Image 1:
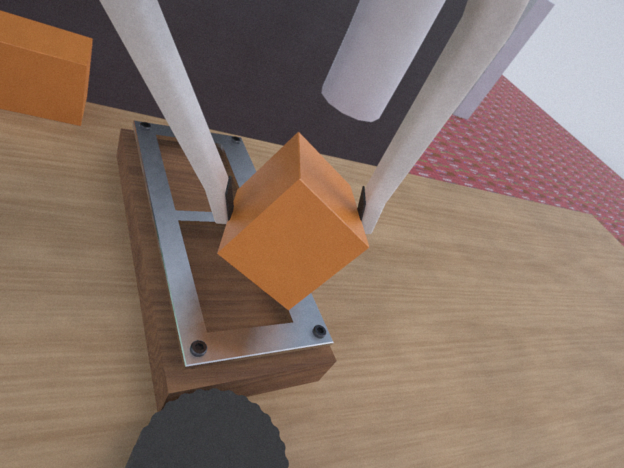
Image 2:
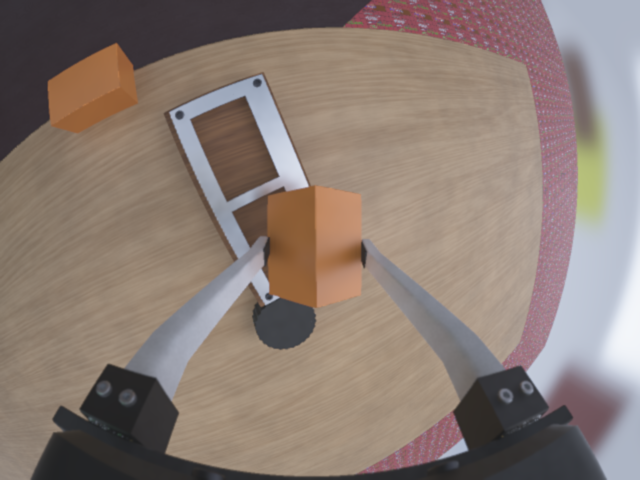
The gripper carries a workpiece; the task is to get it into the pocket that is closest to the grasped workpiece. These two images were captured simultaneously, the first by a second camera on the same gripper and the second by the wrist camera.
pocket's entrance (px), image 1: (233, 269)
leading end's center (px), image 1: (259, 244)
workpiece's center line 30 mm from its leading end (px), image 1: (312, 198)
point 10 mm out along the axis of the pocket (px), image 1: (241, 254)
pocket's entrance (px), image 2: (276, 237)
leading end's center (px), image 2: (291, 244)
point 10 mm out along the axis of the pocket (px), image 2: (279, 241)
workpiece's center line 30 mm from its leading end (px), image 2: (327, 245)
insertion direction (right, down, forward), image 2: [-0.37, -0.25, 0.89]
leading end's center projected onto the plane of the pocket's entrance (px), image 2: (283, 237)
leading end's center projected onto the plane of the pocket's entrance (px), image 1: (245, 273)
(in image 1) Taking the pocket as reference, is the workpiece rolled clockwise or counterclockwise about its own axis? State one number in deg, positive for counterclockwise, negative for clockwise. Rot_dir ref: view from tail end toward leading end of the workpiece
-30.0
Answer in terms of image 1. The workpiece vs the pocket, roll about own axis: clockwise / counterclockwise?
clockwise
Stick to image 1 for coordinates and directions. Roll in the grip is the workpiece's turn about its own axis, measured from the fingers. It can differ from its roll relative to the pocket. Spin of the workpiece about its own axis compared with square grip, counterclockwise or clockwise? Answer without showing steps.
counterclockwise
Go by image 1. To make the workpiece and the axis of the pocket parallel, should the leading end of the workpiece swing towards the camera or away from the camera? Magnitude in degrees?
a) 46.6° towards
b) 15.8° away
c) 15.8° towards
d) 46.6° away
b
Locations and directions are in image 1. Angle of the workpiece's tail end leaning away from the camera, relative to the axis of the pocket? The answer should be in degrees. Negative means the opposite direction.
15.8
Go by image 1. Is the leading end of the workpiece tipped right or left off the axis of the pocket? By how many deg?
left, 20.1°
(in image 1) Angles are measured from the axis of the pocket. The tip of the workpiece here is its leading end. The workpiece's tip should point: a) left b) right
b
